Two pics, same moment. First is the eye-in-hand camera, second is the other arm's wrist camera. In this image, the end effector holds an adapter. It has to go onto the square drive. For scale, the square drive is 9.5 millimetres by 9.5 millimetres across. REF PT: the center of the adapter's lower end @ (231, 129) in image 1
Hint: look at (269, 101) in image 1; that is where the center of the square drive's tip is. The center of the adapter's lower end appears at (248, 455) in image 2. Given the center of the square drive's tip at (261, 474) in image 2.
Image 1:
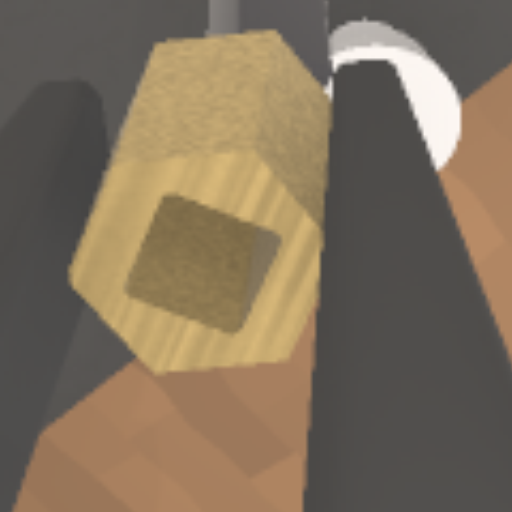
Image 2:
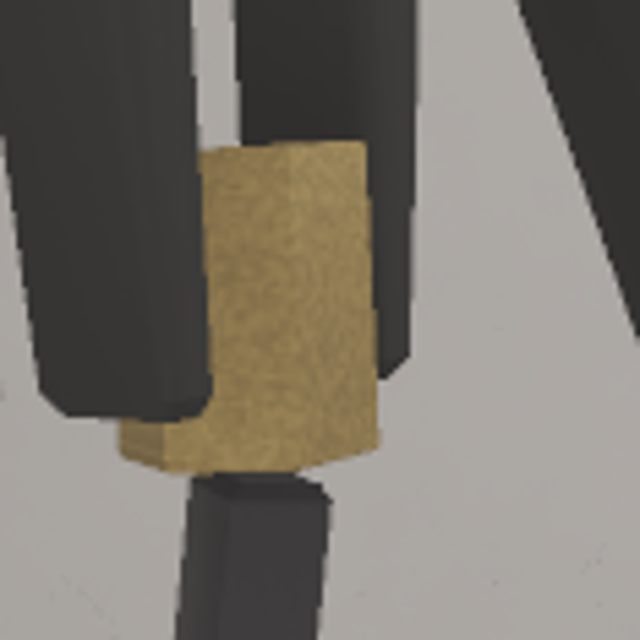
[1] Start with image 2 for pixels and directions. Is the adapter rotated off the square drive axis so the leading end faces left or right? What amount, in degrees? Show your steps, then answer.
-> Leading end at (248, 455)
20 mm back along its center line: (236, 215)
If it were straight, that would be at (271, 216)
The difference has a component of 34.6 px left
At about 12.26 px/mm, that's 34.6 / 12.26 = 2.8 mm
Its rear end leans asin(2.8 / 20) = 8° that way, so its leading end points right
Answer: Right, 8°
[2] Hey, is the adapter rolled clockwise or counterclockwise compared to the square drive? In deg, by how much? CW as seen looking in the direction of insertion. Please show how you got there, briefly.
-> Across its leading end, its midline runs from (142, 466) to (350, 443)
Matched to the square drive, that would run from (142, 466) to (350, 443)
So it's rolled about 0°
Answer: 0°
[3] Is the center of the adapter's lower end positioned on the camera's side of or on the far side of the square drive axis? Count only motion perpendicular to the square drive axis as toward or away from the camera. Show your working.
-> Image 2: leading end at (248, 455), square drive at (261, 474)
Image 1: leading end at (231, 129), square drive at (269, 101)
Let g be the gap along the axis, d the offset away from image 2's camera, and s the offset to the right in image 2
s ≈ -1.2 mm
In image 2 it looks 1.5 mm out along the axis: 0.98 g + 0.17 d = 1.5
In image 1 it looks -3.6 mm across the axis (right is positive): 0.75 d + 0.67 s = -3.6
Solving: g = 2.2 mm, d = -3.7 mm
Answer: Camera's side
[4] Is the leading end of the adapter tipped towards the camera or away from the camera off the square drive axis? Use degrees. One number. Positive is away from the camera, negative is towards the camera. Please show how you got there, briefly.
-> If it were straight, the adapter would be seen about 80° from end-on
It's seen about 81° from end-on
Its rear end leans 81 - 80 = 1° away from the camera, so its leading end points towards the camera
Answer: -1
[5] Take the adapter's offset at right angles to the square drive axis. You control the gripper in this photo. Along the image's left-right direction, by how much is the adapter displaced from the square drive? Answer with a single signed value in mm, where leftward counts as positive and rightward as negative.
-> +1.2 mm
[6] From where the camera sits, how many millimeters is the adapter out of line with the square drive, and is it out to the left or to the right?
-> 1.2 mm, to the left
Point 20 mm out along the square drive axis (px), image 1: (274, 222)
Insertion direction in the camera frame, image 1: [-0.08, -0.49, 0.87]
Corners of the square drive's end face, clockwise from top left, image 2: (200, 464), (285, 466), (324, 483), (237, 483)
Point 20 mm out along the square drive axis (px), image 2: (284, 241)
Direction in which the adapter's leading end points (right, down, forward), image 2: [0.05, 0.99, -0.12]
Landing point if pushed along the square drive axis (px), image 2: (246, 480)
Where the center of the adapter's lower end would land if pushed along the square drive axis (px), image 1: (231, 117)
